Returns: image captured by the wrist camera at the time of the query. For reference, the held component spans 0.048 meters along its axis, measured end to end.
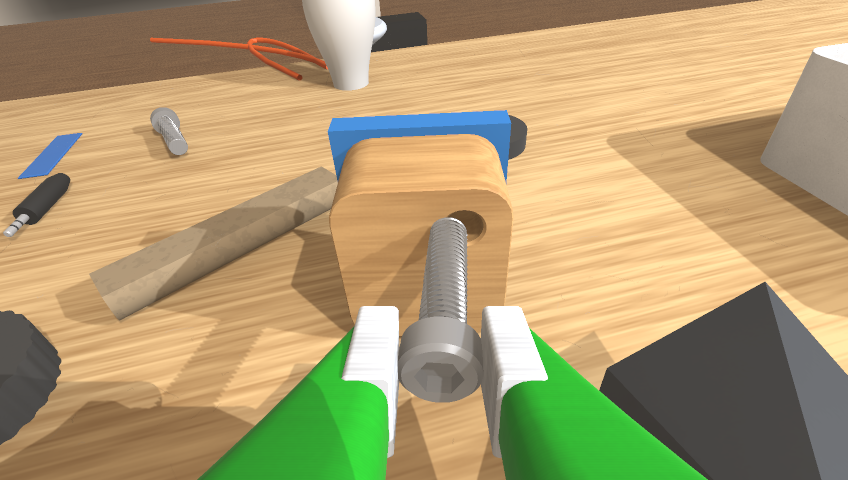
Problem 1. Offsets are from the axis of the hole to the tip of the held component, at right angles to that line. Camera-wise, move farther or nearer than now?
Farther

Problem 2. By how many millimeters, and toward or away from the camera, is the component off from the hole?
0.8 mm toward the camera.

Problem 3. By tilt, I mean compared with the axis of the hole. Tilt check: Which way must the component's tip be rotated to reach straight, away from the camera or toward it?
The tip must be rotated 7° toward the camera.

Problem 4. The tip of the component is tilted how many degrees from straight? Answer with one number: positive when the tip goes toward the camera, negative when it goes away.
-7°

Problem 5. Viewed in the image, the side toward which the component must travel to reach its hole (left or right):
Right

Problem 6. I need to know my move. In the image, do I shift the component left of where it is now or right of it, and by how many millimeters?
Right of it, 4.0 mm

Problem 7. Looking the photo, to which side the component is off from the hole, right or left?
Left

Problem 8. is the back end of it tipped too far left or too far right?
left
